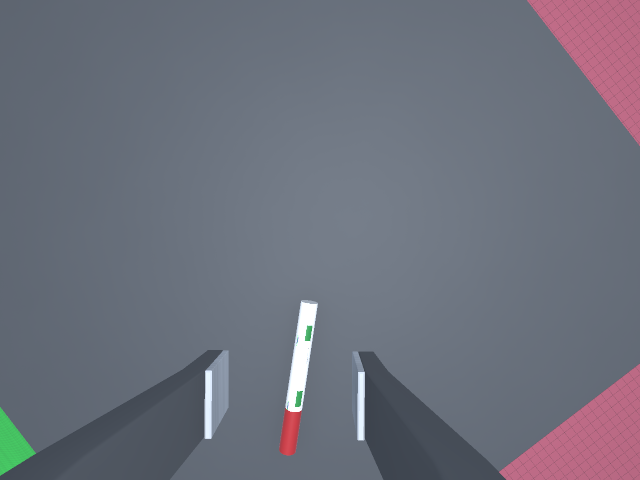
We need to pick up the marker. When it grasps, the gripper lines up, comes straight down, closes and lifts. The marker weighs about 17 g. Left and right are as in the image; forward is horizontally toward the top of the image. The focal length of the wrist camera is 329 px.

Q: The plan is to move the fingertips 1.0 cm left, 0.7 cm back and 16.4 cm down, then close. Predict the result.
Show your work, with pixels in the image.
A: Open fingertips: (268, 309) and (323, 310)
Their height above the table: 1.9 cm
Way in: clear.
Between the pads: nothing. They close 0.3 cm short of it.
Answer: The fingers miss it, and close on air.

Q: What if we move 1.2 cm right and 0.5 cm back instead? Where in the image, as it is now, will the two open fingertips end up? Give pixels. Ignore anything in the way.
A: (259, 390) and (382, 391)
